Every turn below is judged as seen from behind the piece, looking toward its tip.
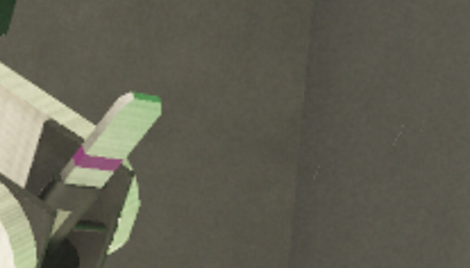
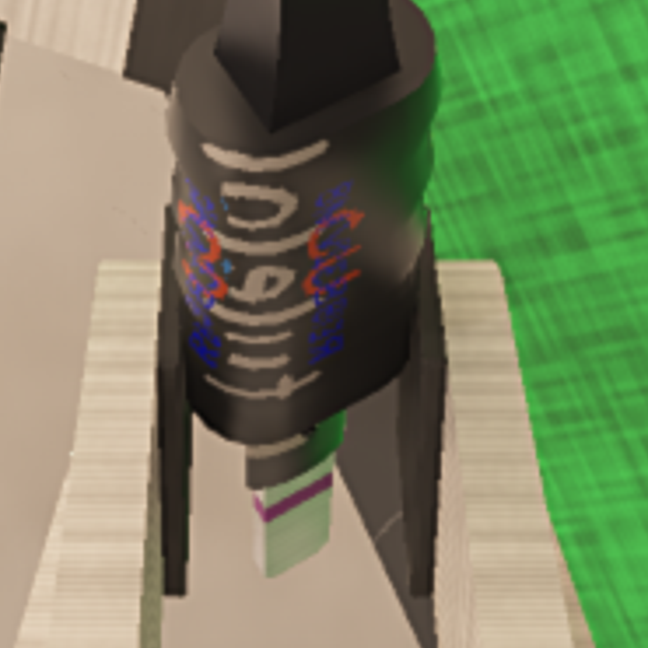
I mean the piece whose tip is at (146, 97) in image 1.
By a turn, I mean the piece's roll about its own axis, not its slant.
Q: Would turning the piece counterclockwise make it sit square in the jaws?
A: No
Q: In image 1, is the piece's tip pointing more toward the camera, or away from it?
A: Toward
